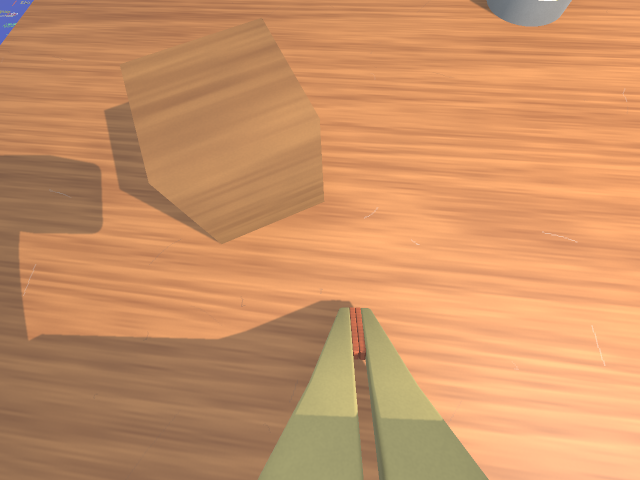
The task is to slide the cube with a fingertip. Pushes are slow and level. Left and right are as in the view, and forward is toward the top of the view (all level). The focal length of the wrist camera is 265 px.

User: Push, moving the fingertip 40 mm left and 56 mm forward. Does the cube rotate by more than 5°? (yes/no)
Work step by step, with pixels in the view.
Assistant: The push goes from (354, 310) to (272, 199).
In the view, it goes mostly up.
The center of mass is at (239, 144). Projected to the push's height, it's at (252, 172).
The push's line passes through the center of mass.
Pushing up, through the center of mass, slides it with almost no turn.
Answer: no
